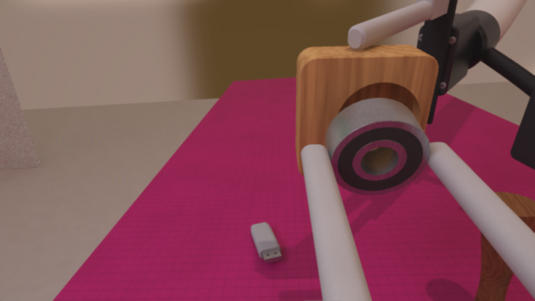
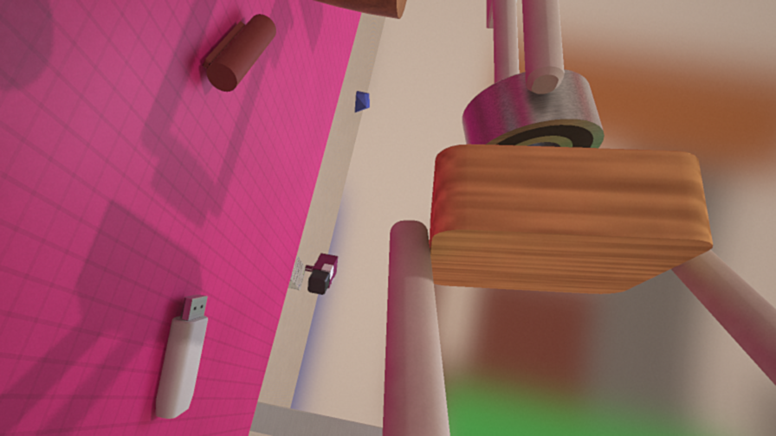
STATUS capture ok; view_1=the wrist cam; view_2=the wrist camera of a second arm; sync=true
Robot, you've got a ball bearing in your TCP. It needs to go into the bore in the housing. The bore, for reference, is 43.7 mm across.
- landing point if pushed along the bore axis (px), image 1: [362, 124]
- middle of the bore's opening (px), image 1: [377, 123]
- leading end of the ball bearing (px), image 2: [535, 154]
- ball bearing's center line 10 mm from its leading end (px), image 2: [528, 128]
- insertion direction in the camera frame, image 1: [0.02, -0.48, 0.88]
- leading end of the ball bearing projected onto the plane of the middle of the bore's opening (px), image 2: [537, 195]
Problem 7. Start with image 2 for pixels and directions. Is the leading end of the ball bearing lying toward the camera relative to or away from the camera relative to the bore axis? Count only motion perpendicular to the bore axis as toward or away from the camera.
away
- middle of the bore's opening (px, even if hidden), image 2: [545, 186]
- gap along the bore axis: 15.0 mm
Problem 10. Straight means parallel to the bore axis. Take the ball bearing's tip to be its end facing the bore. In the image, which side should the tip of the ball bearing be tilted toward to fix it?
Left
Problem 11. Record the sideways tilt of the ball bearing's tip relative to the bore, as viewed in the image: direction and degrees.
Right, 10°
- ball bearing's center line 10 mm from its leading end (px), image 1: [375, 150]
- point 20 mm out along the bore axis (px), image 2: [542, 129]
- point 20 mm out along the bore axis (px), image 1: [389, 140]
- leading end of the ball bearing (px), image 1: [370, 137]
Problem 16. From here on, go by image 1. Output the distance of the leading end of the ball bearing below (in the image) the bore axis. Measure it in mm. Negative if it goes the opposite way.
+1.0
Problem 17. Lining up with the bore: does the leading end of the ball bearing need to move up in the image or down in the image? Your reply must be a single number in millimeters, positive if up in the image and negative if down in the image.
+1.0
